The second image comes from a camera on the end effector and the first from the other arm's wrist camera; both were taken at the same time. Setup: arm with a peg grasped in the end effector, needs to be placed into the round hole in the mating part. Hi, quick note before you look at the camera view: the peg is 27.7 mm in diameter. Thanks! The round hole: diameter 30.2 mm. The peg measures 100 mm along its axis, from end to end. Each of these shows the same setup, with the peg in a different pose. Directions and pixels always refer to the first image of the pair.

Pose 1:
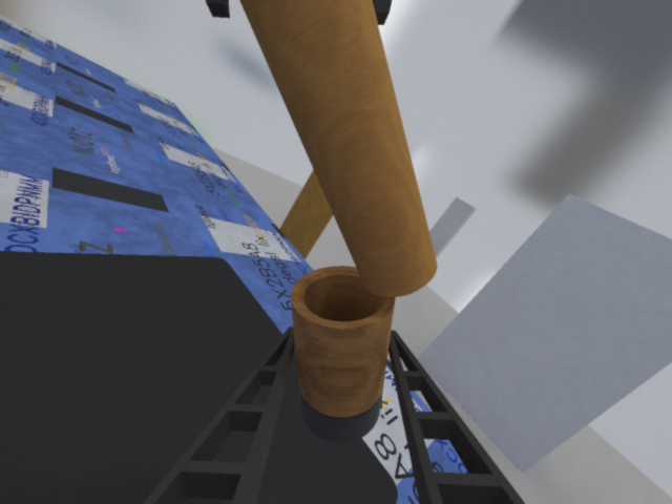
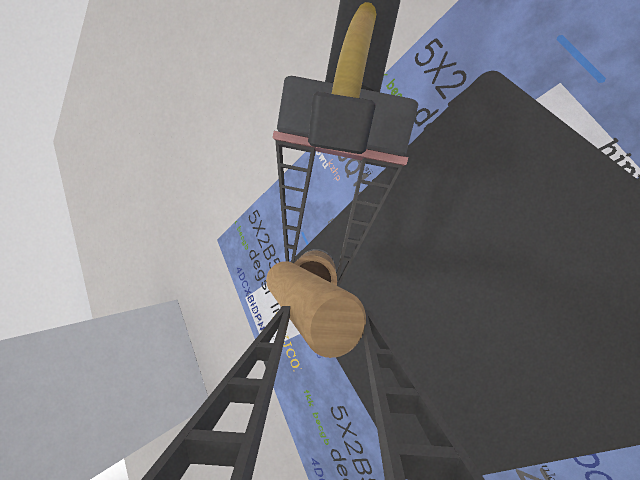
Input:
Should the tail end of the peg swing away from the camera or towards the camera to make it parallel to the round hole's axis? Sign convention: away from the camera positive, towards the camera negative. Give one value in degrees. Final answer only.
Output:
7.3
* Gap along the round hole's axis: 7.1 mm

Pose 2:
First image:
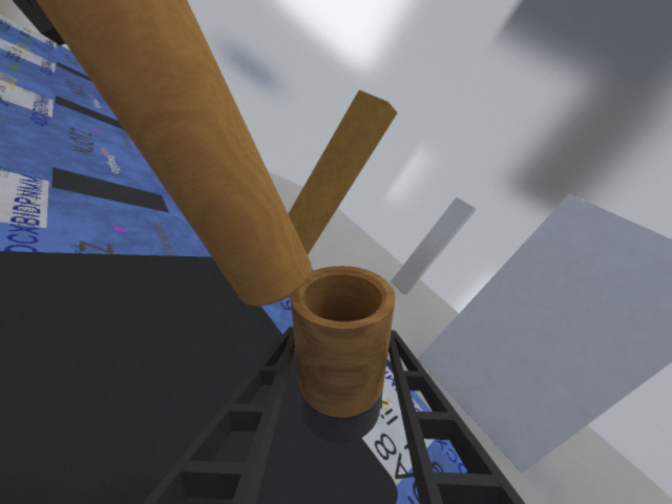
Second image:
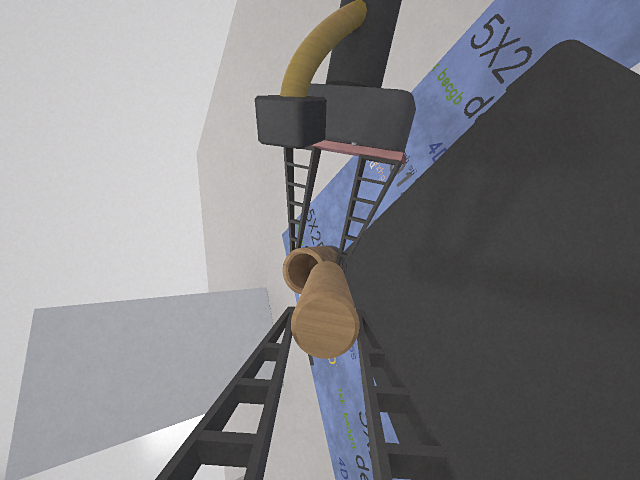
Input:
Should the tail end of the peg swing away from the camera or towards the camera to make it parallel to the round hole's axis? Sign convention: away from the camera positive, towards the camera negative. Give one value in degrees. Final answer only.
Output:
1.1
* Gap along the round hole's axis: 5.5 mm

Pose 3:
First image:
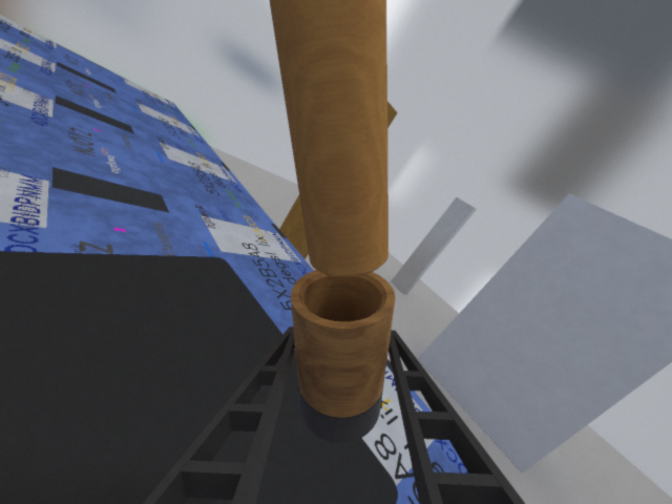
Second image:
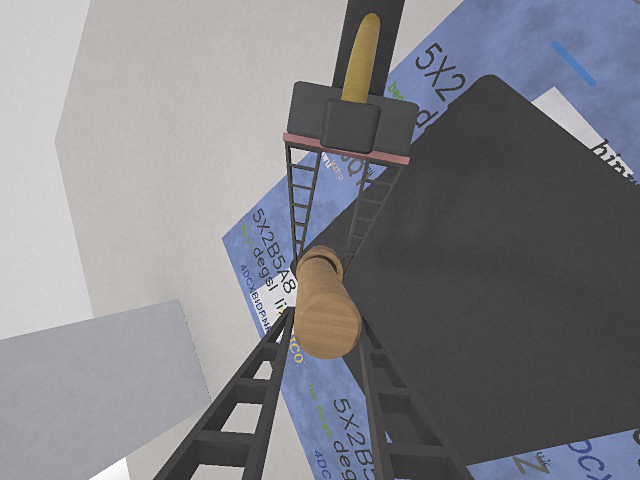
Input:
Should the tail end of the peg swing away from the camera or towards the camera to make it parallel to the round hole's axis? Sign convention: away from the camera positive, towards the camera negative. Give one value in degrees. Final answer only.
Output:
-0.8
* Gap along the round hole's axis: 14.4 mm
